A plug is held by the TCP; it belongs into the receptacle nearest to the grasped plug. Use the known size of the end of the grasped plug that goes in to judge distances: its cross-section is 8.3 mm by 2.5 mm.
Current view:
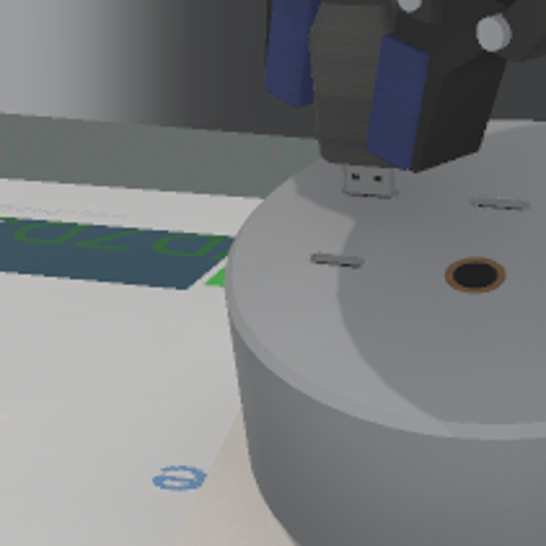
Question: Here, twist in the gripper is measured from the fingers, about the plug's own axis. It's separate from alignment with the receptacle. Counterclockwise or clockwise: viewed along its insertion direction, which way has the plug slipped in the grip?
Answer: It has slipped counterclockwise in the grip.
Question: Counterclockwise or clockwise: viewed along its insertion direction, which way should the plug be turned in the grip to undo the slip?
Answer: It should be turned clockwise in the grip.
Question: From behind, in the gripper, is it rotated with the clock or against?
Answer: against
